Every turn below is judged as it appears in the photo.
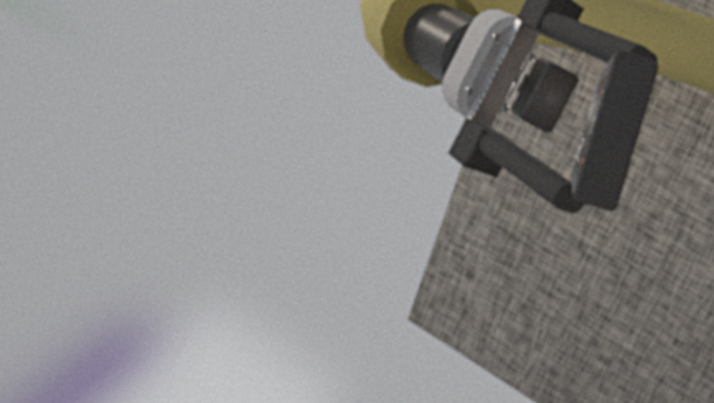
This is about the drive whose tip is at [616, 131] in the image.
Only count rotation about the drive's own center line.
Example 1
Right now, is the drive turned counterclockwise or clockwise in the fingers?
counterclockwise

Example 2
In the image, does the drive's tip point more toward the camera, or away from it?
toward
